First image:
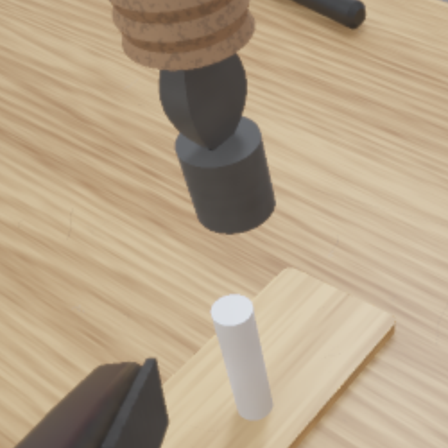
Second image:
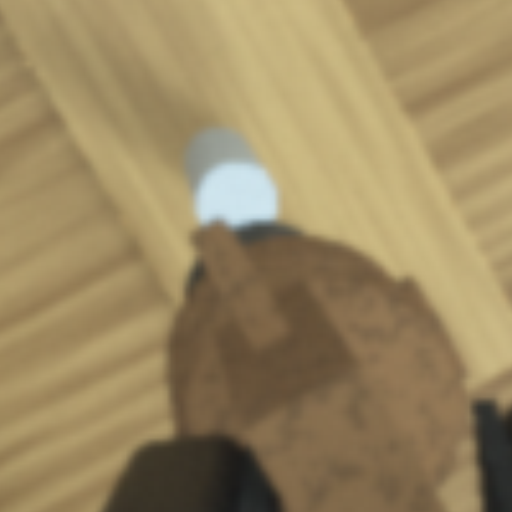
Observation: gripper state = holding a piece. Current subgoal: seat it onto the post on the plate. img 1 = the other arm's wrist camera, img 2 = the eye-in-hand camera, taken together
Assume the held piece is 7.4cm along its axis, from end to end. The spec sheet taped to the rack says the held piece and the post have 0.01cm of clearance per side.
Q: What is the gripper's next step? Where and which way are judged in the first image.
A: Swing the piece's tail end 3° right, pivoting on its leading end. Shift the piece 4.6 mm left and 1.5 mm to the near side. Then push it straight on.
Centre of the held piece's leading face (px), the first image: (236, 208)
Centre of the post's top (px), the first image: (231, 309)
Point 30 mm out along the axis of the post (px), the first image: (200, 179)
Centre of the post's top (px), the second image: (237, 202)
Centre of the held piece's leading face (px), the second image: (261, 297)
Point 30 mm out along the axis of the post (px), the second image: (263, 259)
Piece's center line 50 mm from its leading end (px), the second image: (327, 426)
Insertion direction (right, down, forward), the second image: [-0.21, -0.29, 0.93]
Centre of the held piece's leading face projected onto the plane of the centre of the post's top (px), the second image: (242, 251)
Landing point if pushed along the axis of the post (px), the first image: (255, 299)
